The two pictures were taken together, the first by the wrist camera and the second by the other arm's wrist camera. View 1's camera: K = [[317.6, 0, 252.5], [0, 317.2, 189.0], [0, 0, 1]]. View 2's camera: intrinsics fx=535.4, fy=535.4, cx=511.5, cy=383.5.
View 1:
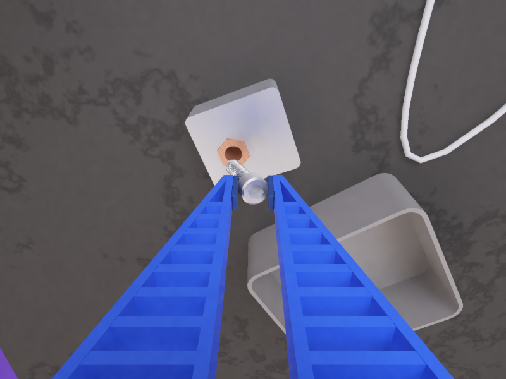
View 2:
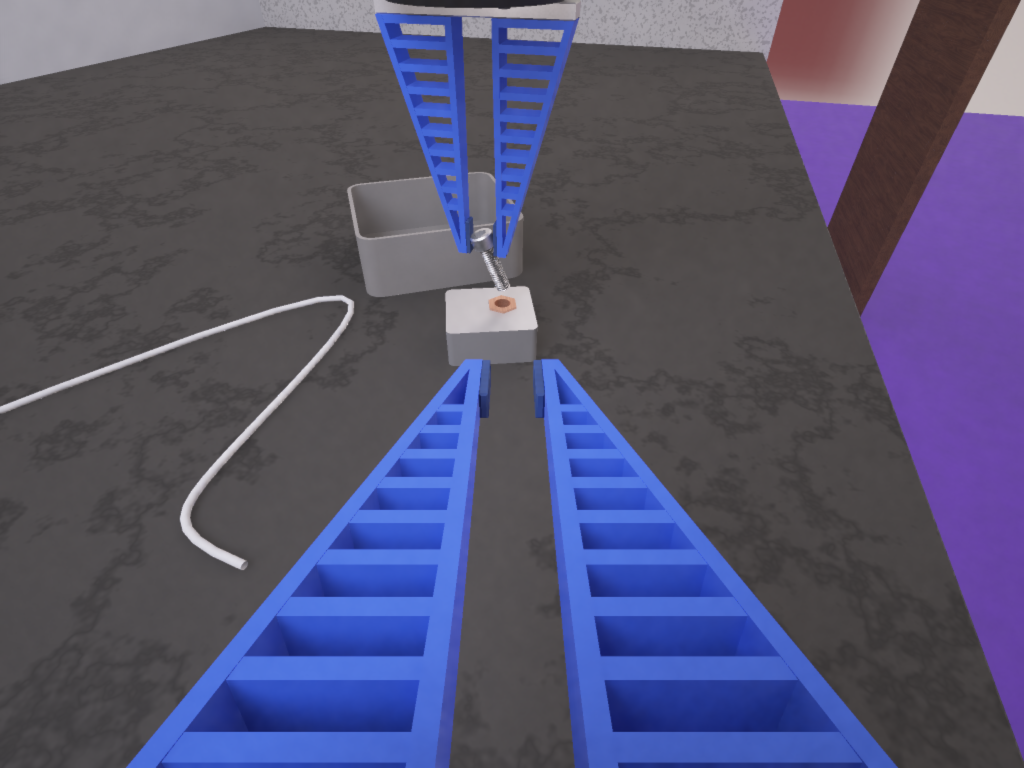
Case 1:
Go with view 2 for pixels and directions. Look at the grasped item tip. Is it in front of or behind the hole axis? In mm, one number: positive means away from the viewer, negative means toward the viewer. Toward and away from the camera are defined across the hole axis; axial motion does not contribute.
3.3
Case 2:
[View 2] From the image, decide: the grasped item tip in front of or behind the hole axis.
Behind
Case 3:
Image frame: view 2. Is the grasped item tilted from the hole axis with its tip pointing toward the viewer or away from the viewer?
Away
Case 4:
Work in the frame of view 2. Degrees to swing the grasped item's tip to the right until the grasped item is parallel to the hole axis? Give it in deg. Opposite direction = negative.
-20
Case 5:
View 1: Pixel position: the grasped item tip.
(232, 166)
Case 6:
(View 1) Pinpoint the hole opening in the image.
(233, 154)
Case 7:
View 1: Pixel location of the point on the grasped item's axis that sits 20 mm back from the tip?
(244, 179)
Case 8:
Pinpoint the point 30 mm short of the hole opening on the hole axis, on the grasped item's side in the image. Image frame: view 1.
(229, 180)
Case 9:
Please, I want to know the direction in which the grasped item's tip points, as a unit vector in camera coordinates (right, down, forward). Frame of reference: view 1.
[-0.33, -0.36, 0.87]
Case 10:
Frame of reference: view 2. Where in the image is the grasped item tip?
(503, 287)
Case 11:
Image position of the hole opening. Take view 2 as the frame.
(502, 303)
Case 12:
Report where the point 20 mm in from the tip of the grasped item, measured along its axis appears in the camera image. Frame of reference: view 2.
(490, 258)
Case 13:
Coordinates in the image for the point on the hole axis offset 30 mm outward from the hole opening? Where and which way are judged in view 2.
(501, 255)
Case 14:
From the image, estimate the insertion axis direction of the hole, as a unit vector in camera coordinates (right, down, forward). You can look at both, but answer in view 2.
[0.00, 0.76, 0.65]
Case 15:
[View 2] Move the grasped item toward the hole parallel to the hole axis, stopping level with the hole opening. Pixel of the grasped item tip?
(503, 300)
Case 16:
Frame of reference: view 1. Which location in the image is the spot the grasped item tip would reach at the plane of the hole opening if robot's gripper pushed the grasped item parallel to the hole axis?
(233, 160)
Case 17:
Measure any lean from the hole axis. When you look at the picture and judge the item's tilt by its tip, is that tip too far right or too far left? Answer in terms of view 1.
The tip is too far left.
